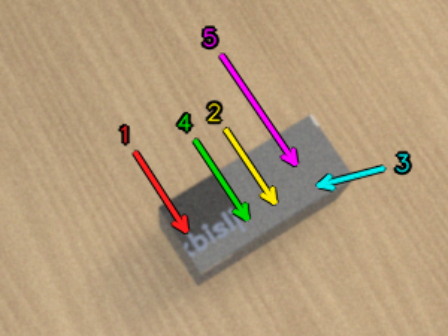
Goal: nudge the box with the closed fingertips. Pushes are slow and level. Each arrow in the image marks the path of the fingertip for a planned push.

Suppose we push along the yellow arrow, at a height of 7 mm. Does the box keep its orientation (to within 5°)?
No
